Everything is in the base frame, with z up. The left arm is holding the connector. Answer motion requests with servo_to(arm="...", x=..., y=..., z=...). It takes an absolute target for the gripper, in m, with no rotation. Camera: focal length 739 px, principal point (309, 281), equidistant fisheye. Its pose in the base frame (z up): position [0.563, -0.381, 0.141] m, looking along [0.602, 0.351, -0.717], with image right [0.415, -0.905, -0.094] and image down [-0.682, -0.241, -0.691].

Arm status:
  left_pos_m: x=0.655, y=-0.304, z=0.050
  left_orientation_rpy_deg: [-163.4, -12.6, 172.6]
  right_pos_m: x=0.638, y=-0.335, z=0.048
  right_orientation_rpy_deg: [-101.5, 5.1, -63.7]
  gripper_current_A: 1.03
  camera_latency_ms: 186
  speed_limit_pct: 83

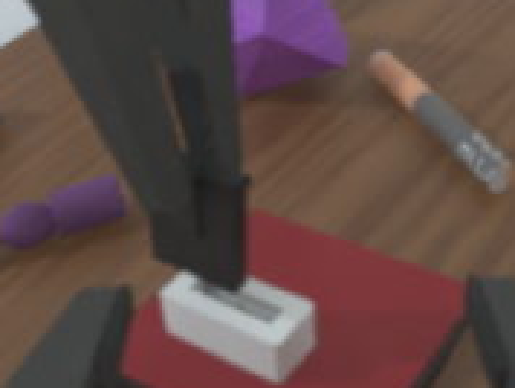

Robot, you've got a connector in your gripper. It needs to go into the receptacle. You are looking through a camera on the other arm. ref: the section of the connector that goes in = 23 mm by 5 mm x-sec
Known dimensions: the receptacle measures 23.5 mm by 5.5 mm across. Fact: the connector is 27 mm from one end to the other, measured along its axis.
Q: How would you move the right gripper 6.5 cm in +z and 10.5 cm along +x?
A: servo_to(arm="right", x=0.743, y=-0.335, z=0.113)
